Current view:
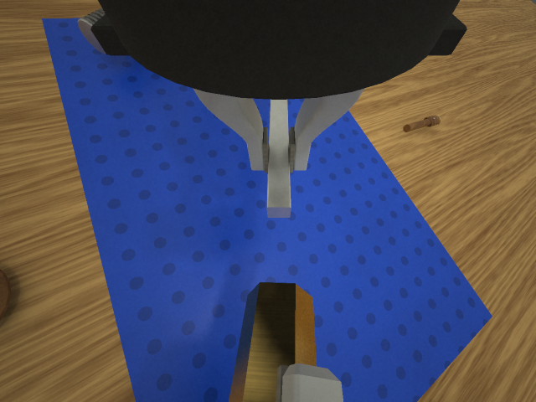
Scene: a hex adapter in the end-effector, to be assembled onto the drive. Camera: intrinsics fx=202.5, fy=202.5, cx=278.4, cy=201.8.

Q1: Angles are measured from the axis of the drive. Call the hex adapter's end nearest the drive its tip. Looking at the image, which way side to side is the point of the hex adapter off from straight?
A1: Right
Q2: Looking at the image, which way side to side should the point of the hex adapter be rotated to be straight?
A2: Left
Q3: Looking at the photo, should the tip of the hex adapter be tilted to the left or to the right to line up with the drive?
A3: To the left.
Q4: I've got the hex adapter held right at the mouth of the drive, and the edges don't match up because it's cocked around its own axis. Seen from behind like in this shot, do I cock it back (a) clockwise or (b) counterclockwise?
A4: a
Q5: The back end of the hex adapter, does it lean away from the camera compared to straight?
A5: No
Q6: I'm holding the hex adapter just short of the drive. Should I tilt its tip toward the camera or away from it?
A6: Toward the camera.
